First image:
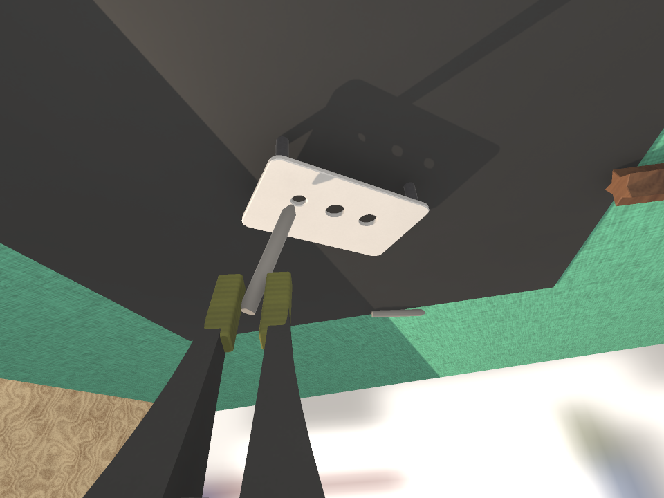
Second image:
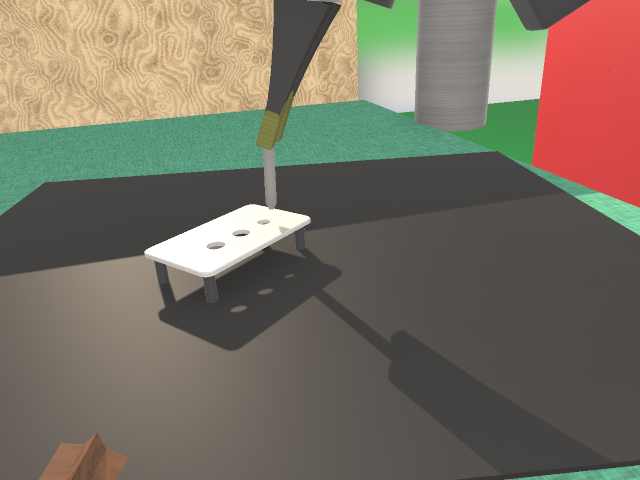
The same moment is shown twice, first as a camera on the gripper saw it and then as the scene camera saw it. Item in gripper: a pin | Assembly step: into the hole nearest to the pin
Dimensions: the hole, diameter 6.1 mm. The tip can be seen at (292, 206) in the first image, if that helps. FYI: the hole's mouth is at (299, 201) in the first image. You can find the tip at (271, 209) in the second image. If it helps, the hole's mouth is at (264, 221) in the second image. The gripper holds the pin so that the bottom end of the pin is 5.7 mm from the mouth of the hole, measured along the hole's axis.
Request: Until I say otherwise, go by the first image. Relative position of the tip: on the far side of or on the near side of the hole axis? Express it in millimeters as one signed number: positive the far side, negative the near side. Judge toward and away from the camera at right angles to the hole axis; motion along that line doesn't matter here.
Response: -4
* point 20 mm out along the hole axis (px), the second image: (260, 183)
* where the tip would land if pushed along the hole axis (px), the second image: (272, 220)
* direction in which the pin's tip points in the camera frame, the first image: [0.28, -0.83, 0.48]
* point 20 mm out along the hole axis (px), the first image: (299, 241)
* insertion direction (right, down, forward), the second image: [0.05, 0.91, 0.40]
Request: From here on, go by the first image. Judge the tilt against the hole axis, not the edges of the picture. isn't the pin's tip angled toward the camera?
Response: yes
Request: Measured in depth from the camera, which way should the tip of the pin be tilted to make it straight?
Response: Away from the camera
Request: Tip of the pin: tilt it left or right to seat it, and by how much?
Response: Left by 19°
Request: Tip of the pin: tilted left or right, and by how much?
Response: Right by 19°
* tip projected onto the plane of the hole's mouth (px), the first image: (292, 195)
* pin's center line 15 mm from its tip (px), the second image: (270, 179)
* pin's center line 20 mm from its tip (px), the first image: (273, 248)
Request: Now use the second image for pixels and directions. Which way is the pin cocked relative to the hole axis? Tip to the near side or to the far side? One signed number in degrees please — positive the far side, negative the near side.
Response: -20
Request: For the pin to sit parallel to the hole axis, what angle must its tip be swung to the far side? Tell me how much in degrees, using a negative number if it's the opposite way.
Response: 20
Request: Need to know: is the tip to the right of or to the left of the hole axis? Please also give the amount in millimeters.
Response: 4 mm right
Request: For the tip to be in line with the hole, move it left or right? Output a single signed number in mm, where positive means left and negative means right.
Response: 4
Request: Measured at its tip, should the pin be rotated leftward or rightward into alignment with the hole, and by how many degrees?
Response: Rightward, 2°
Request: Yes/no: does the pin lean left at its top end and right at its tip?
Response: no
